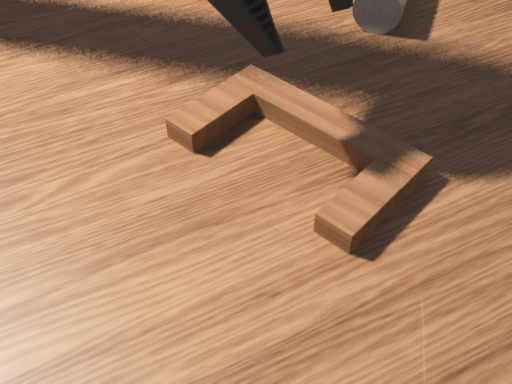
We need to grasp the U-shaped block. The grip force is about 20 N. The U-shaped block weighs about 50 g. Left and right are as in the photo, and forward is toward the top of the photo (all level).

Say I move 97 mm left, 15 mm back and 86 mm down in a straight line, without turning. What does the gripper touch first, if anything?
The U-shaped block
